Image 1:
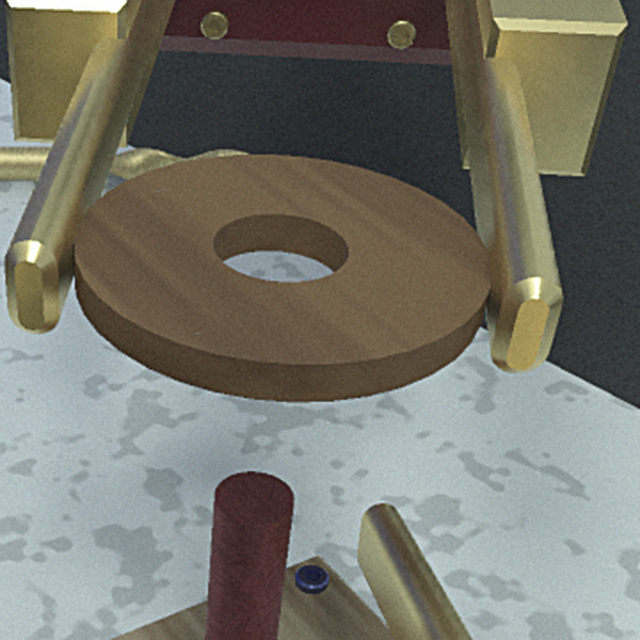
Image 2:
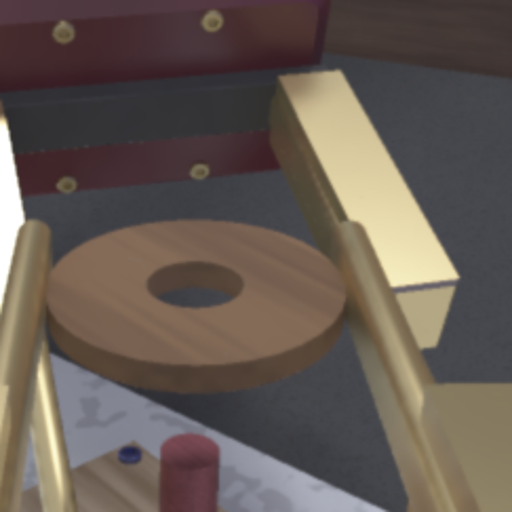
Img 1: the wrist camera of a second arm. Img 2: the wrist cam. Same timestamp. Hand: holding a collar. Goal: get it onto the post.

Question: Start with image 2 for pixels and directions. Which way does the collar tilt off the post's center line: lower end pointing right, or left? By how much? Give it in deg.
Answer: right, 1 deg
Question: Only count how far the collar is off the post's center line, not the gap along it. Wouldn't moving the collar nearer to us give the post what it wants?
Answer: No
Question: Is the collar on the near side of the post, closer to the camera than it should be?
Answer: Yes
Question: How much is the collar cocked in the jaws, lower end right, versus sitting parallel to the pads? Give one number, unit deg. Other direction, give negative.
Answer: 1
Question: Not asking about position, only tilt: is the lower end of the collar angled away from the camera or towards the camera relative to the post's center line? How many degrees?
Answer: away, 1 deg
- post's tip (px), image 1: (254, 497)
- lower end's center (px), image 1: (276, 284)
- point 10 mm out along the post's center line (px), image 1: (260, 430)
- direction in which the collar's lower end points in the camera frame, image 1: [-0.01, 0.73, 0.68]
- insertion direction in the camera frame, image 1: [0.01, 0.72, 0.69]
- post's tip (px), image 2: (190, 450)
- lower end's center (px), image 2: (194, 310)
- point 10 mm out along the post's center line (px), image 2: (191, 397)
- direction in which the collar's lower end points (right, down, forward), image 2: [0.01, 0.89, 0.46]
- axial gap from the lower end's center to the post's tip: 26.9 mm
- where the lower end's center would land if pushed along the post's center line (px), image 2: (190, 463)
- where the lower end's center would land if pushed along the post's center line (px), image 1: (257, 479)
